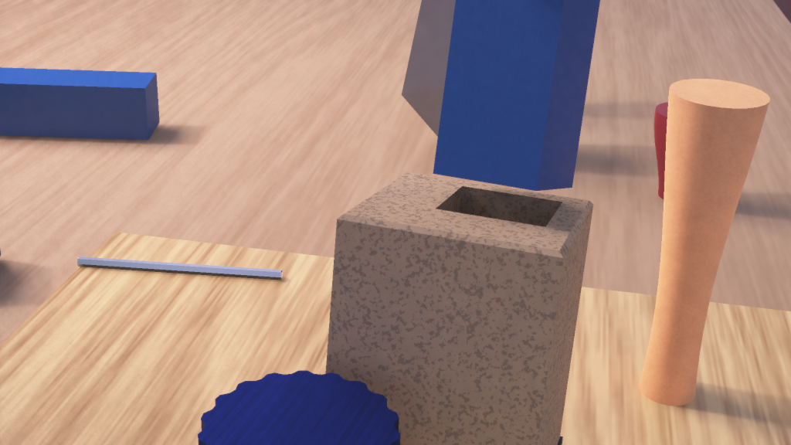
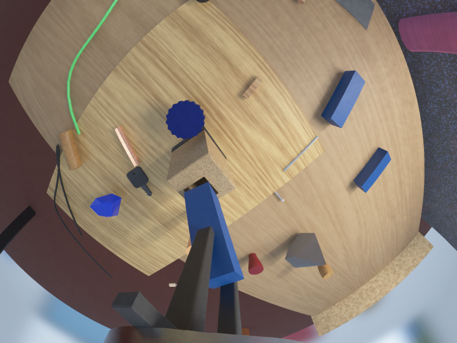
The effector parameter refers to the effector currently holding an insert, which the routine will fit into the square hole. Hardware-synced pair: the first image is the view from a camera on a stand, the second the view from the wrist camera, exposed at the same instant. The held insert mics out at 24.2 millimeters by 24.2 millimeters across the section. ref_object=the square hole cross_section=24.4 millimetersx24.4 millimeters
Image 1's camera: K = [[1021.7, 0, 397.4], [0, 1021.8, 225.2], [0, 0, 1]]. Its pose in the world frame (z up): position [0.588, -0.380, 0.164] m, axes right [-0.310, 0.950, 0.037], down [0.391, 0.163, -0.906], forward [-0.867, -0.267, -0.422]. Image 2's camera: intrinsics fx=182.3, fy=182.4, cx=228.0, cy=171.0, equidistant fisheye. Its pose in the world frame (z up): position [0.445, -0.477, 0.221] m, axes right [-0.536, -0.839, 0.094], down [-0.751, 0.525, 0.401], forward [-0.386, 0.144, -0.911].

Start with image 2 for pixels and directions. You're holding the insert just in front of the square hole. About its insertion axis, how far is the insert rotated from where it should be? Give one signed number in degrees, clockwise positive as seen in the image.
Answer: +11°

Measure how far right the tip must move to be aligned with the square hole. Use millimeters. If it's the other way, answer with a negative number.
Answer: 0.0

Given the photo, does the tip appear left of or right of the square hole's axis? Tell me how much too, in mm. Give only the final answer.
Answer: 0.0 mm

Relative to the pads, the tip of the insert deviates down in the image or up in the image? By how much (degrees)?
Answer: Up, 30°

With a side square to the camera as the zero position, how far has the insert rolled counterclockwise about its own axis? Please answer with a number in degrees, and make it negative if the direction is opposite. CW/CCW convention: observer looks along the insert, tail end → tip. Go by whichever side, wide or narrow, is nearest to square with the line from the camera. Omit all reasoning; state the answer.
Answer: +16

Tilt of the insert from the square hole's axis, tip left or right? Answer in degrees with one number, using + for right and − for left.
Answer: -5

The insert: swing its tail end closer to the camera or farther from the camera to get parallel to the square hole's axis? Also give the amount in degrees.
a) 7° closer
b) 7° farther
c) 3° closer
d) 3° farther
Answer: a

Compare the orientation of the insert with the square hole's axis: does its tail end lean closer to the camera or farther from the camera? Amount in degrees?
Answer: Farther, 7°
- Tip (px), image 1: (504, 180)
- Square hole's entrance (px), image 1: (501, 205)
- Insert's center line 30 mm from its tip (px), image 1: (523, 46)
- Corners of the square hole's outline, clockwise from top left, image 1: (435, 208), (462, 186), (562, 201), (545, 227)
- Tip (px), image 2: (201, 195)
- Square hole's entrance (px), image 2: (201, 191)
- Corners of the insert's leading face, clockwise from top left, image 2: (183, 192), (208, 181), (218, 197), (195, 207)
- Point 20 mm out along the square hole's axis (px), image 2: (202, 205)
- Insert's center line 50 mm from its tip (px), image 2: (212, 242)
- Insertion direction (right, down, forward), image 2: [-0.18, -0.52, 0.84]
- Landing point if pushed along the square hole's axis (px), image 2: (201, 191)
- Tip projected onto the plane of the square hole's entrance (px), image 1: (501, 205)

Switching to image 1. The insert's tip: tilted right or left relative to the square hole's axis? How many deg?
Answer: Left, 1°
